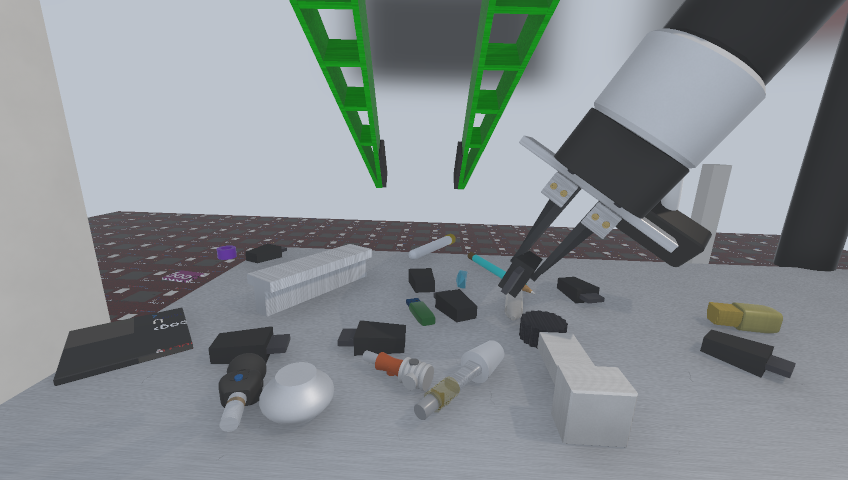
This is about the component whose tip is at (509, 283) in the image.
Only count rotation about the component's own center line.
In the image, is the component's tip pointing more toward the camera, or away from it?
Toward
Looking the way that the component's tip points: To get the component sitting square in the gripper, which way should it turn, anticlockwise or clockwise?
Anticlockwise
